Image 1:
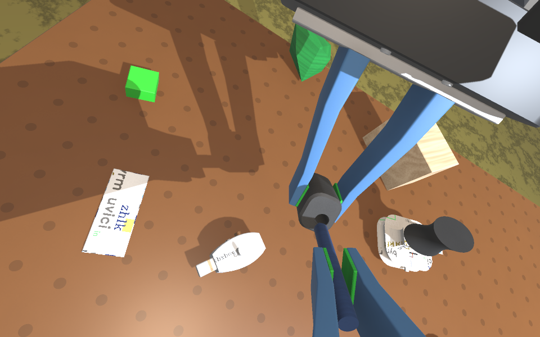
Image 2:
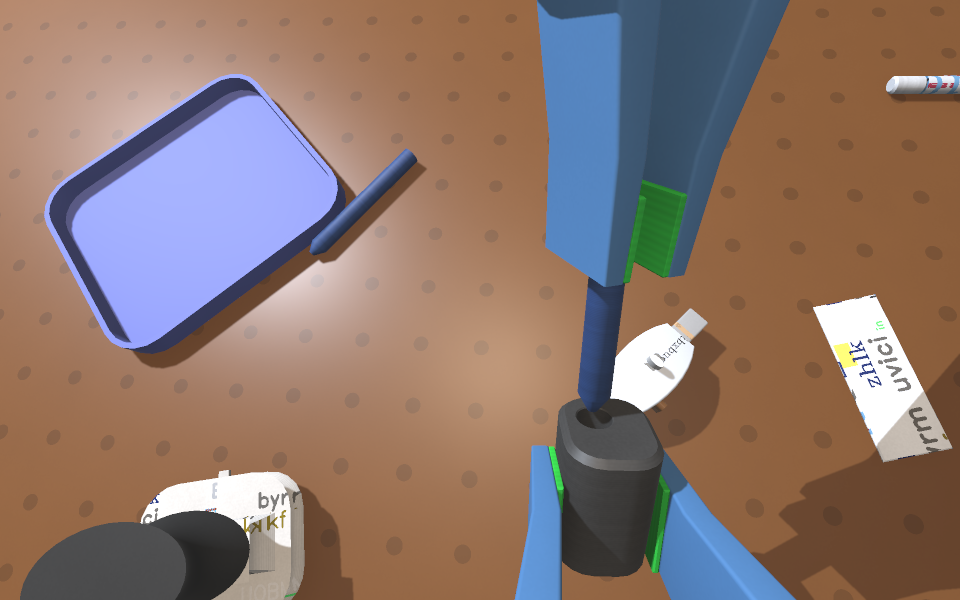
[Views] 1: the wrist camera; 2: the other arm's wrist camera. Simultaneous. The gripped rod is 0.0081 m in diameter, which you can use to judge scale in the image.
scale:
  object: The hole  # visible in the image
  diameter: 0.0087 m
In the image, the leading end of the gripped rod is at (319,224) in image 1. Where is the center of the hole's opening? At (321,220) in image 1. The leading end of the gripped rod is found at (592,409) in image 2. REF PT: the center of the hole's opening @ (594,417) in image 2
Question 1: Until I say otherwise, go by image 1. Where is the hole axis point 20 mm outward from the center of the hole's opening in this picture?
(327,240)

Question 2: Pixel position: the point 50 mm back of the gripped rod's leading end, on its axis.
(337,287)

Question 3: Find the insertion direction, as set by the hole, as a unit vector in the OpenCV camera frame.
[0.01, -0.36, 0.93]

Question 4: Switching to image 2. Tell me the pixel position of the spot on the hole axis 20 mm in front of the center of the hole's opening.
(603,344)

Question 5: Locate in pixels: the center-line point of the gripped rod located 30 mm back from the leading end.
(604,298)

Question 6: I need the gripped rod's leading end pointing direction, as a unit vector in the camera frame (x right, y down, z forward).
[0.00, 0.93, 0.37]

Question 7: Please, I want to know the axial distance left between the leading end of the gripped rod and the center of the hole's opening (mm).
0 mm

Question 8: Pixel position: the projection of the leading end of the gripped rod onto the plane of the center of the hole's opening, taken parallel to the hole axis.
(592,409)

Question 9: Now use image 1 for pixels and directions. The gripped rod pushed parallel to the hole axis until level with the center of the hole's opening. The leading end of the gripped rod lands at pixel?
(319,224)

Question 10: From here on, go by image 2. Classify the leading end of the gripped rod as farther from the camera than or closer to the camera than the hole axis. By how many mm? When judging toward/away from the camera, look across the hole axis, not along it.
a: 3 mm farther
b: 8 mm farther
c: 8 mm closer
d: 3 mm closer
a

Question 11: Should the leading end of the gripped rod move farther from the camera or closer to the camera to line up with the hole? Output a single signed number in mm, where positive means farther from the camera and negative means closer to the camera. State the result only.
-3

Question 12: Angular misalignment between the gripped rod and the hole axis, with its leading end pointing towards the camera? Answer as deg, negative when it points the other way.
0

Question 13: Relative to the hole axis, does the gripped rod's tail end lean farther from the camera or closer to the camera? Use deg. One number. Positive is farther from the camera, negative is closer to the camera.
0

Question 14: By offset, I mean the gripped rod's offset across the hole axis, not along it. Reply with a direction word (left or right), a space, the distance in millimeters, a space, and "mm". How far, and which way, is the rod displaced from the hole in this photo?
left 1 mm

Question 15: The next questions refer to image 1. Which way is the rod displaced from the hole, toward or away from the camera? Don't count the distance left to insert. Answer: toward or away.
away
